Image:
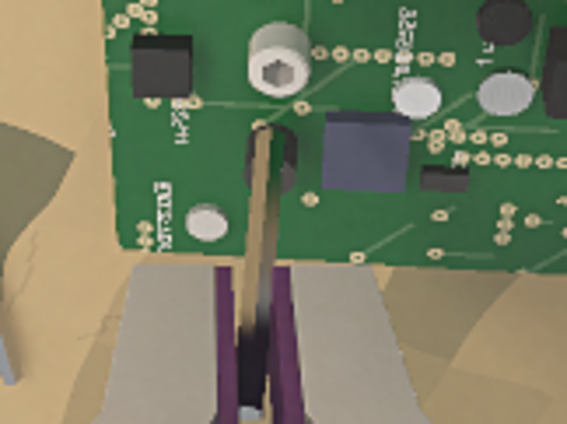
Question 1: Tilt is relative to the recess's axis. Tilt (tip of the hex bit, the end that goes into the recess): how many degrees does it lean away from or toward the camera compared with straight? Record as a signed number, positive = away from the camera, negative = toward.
-11°
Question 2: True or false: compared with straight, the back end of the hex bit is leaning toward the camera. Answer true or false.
false
